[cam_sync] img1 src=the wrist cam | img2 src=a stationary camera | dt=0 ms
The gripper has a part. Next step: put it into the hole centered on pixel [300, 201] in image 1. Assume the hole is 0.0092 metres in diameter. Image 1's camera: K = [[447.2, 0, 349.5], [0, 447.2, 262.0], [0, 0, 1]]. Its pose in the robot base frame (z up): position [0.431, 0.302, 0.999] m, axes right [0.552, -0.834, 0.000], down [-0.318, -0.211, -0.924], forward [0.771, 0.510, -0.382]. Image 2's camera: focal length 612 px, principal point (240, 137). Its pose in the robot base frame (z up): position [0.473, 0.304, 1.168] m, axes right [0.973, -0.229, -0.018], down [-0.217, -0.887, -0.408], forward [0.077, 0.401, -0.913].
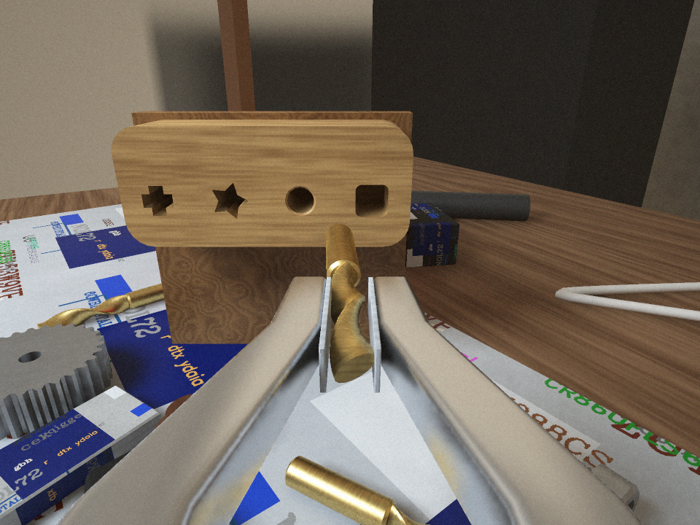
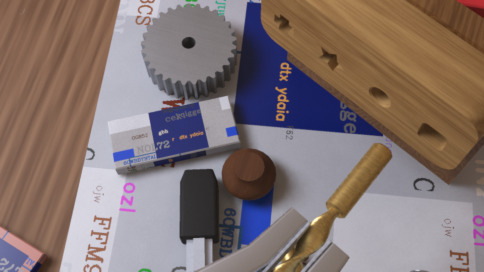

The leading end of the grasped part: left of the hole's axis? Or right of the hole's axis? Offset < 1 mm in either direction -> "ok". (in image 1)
Right
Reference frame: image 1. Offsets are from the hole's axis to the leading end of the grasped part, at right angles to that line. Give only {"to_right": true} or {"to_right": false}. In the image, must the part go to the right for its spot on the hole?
{"to_right": false}
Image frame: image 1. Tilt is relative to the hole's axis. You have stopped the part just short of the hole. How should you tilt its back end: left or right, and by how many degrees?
Left, 3°
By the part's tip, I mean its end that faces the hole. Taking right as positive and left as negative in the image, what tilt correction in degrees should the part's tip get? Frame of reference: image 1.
3°
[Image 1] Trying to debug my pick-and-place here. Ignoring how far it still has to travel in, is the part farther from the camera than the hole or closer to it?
Farther
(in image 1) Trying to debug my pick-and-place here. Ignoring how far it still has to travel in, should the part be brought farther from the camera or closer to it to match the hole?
Closer
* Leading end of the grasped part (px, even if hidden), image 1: (339, 236)
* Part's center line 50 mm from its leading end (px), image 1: (348, 310)
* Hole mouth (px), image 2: (379, 97)
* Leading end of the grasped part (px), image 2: (383, 149)
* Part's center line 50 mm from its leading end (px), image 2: (304, 249)
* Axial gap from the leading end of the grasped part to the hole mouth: 12 mm
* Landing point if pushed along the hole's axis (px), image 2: (403, 128)
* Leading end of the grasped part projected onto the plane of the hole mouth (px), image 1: (339, 224)
